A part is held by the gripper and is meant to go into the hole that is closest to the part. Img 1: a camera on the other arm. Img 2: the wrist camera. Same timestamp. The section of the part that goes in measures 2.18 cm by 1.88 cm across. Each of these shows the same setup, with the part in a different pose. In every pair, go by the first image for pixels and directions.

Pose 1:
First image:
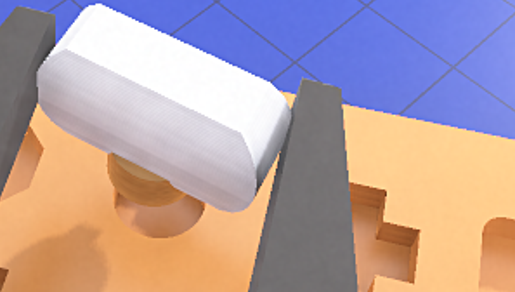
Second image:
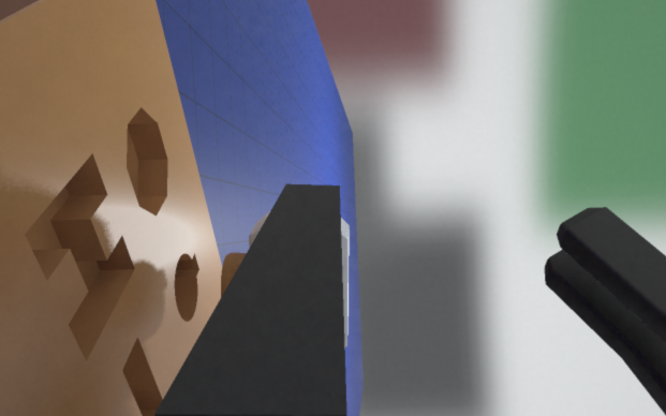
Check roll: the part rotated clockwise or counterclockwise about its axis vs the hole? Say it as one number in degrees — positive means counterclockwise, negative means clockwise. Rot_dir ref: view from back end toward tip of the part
-14
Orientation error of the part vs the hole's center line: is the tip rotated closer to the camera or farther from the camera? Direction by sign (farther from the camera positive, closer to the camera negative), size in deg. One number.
1
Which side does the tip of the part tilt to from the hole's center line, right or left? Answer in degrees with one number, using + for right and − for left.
-4
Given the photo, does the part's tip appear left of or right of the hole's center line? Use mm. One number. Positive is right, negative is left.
-1.7
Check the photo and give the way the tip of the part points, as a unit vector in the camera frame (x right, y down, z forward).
[-0.04, 0.55, 0.84]
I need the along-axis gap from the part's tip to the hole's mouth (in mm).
12.7

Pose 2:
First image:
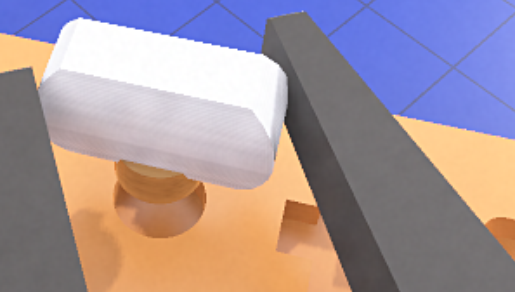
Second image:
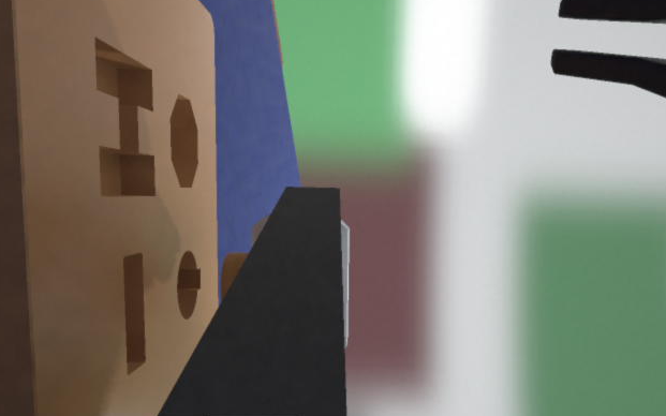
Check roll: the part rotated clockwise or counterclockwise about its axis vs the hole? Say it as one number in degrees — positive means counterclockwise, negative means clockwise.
0
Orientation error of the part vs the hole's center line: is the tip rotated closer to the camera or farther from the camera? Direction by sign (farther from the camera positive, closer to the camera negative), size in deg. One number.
0
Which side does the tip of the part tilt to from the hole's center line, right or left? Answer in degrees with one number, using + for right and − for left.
0
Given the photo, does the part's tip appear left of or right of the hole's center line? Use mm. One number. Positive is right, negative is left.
-0.2
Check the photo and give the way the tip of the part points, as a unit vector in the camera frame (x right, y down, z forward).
[0.02, 0.56, 0.83]
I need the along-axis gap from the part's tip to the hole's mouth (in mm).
11.4

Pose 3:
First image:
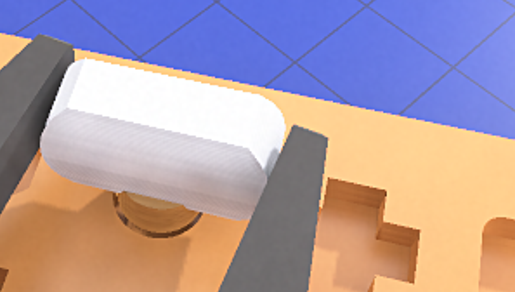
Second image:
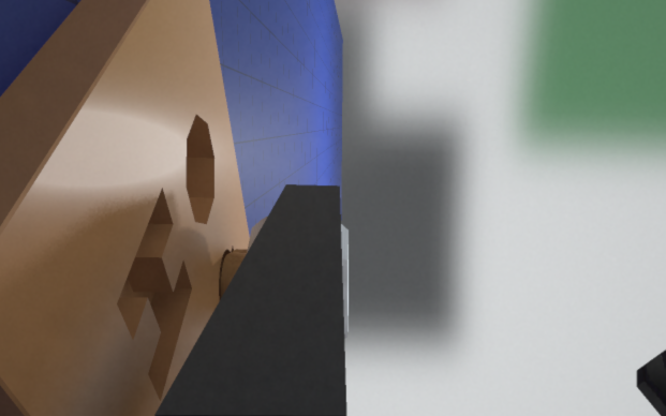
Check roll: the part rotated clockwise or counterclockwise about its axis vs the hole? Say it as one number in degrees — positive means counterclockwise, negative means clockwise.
0
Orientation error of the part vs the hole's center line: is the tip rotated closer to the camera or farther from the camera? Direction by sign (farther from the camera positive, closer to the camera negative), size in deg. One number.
0
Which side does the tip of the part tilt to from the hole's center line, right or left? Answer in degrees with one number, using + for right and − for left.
0
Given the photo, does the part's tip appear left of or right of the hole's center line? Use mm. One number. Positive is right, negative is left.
0.2
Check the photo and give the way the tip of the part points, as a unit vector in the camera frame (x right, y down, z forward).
[0.02, 0.56, 0.83]
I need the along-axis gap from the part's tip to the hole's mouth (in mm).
0.2

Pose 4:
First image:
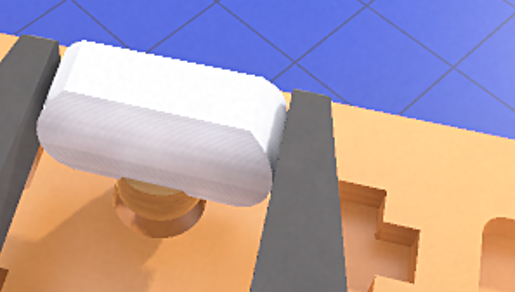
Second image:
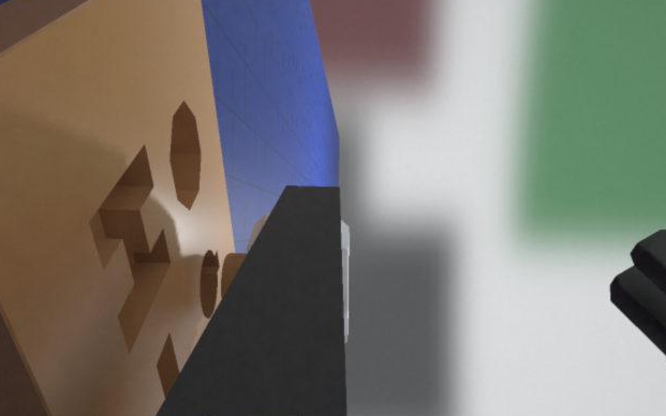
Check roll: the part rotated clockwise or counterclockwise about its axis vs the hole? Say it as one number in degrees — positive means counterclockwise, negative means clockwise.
0
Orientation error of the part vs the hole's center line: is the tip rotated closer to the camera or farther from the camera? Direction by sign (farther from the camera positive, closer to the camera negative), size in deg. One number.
0
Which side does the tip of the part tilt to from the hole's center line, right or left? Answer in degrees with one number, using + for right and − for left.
0
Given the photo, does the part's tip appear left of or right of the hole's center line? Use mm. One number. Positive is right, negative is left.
0.0
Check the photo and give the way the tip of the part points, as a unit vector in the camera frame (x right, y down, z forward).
[0.02, 0.57, 0.82]
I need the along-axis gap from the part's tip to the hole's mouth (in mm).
5.4

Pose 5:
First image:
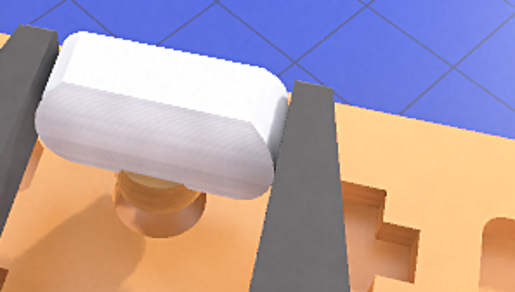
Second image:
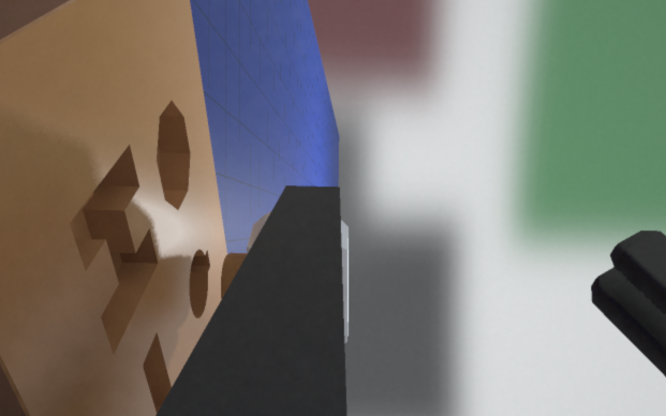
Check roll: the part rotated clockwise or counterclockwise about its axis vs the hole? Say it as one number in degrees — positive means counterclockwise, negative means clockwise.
0
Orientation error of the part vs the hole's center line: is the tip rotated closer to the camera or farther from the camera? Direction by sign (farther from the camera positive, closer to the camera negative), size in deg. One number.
0
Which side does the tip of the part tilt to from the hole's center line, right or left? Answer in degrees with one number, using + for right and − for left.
0
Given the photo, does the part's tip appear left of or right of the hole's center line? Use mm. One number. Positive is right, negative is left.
0.0
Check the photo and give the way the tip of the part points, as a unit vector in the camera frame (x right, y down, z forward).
[0.02, 0.56, 0.83]
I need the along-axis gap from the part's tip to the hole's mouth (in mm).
8.3
